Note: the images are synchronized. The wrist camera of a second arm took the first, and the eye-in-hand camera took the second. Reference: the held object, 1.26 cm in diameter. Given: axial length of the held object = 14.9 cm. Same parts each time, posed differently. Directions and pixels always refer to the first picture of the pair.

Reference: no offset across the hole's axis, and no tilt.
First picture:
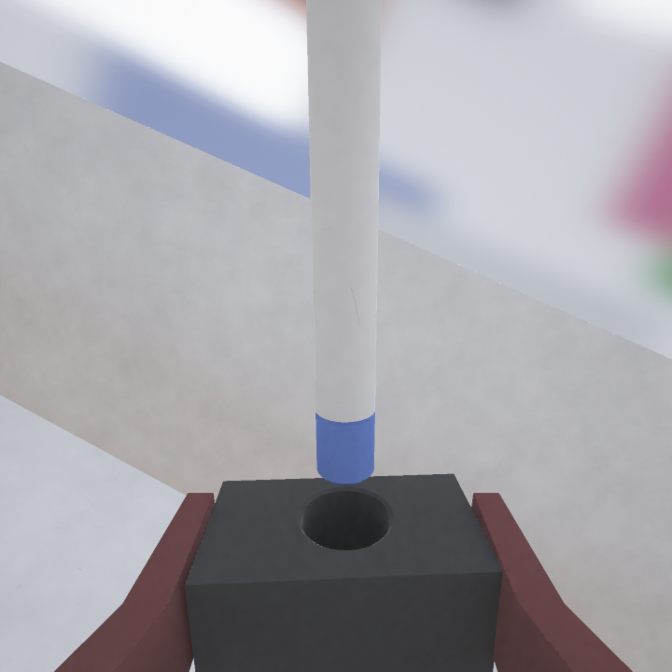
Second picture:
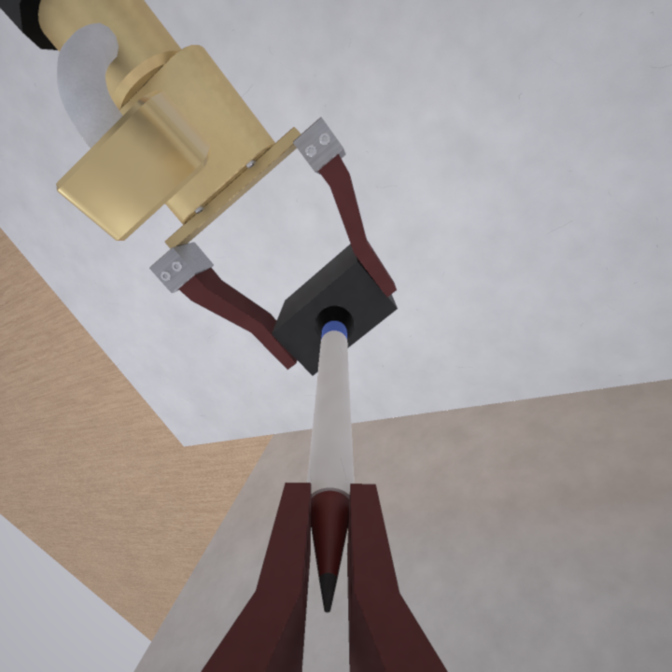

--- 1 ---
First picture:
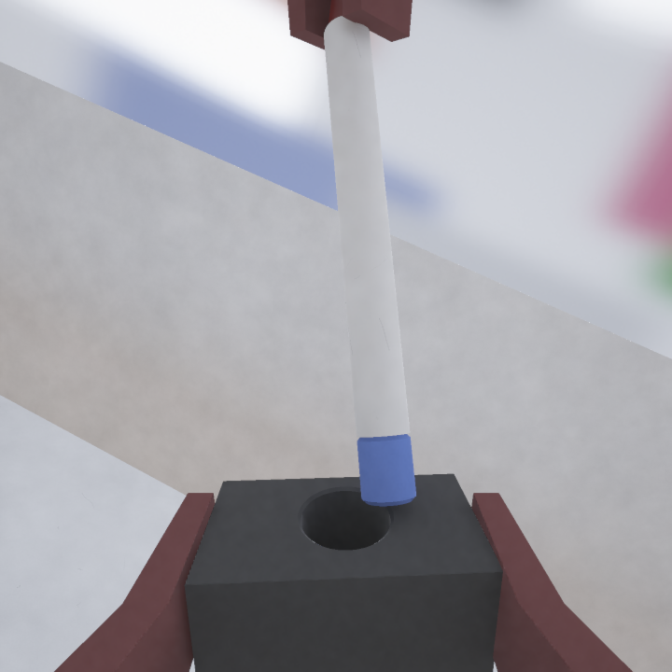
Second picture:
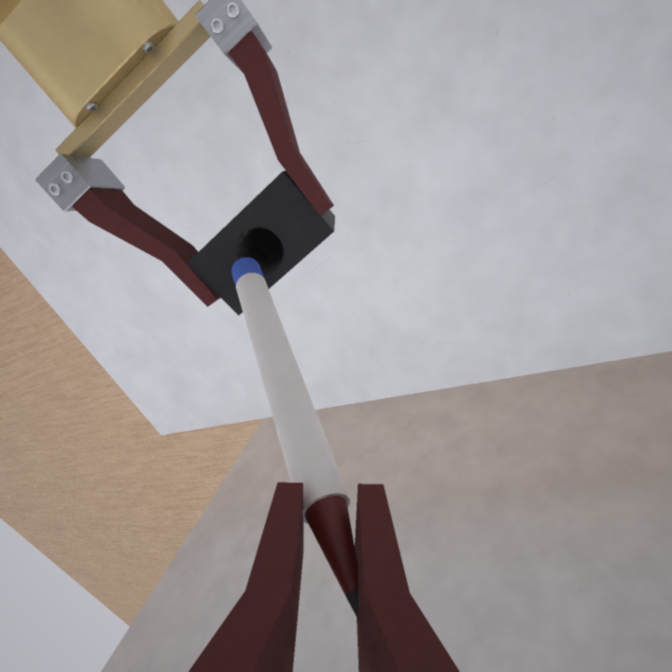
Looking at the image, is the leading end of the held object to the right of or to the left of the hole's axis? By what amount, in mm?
right, 9.9 mm
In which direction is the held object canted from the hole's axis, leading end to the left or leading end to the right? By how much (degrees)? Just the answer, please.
right, 6°
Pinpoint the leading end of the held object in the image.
[389, 500]
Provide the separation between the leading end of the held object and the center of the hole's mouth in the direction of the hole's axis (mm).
2.4 mm
